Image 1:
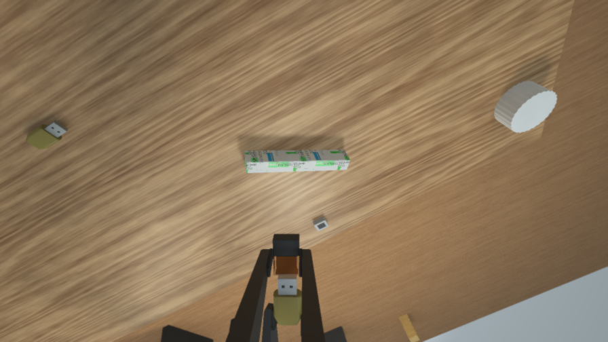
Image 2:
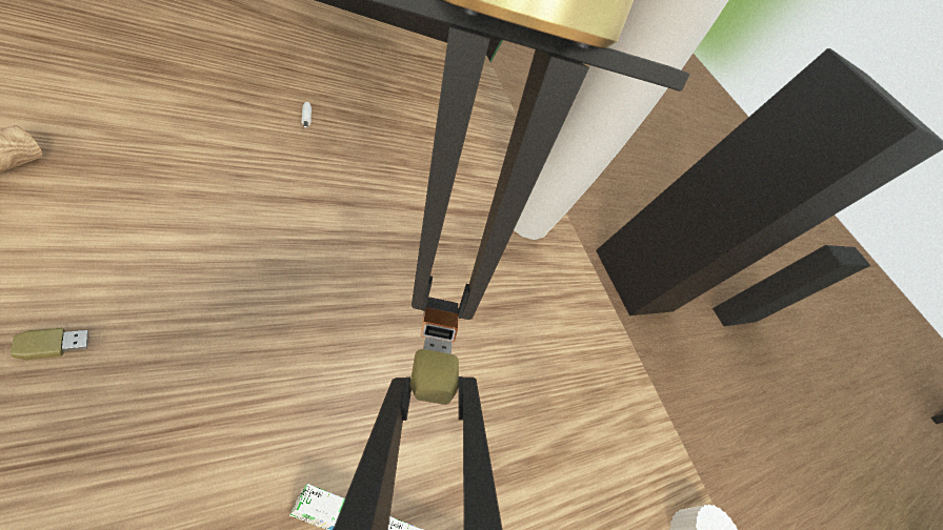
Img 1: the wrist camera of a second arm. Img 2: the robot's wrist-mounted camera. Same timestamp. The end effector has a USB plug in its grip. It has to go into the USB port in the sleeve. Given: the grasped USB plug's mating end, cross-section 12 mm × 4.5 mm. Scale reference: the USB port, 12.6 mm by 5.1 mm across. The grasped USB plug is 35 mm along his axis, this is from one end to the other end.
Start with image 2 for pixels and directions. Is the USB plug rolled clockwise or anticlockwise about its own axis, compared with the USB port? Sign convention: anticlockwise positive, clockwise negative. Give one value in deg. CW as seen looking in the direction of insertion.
1
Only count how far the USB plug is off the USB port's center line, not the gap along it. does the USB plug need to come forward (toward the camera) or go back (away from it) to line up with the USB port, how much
forward, 2.1 mm
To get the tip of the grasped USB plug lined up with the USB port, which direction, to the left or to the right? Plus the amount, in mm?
right, 0.2 mm
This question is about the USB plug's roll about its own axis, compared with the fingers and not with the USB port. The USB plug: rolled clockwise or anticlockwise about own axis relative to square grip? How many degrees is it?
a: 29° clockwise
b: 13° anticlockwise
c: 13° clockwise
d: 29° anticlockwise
c
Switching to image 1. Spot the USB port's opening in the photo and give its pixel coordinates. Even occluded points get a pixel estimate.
x=286, y=271
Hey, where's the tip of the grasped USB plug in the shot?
x=287, y=276
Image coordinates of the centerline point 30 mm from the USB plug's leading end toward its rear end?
x=288, y=315
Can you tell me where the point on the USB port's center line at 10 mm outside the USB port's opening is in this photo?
x=287, y=285
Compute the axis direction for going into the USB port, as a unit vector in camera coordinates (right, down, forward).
[0.00, -0.97, -0.25]
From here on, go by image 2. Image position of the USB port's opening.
x=439, y=332
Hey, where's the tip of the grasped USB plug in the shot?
x=437, y=343
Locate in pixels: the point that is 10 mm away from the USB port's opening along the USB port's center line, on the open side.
x=438, y=345
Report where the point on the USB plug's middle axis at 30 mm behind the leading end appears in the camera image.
x=434, y=387
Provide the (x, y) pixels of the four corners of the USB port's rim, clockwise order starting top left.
x=426, y=325, x=454, y=330, x=451, y=339, x=424, y=334
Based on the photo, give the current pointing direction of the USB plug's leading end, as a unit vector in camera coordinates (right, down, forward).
[-0.03, -0.40, 0.92]
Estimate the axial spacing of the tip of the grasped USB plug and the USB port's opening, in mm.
5.3 mm
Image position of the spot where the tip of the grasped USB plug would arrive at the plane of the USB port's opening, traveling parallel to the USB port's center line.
x=438, y=336
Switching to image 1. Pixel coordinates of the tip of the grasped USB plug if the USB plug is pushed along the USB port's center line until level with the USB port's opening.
x=287, y=269
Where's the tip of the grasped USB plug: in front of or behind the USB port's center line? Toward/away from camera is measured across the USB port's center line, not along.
behind
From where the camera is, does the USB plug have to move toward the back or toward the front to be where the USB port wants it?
front
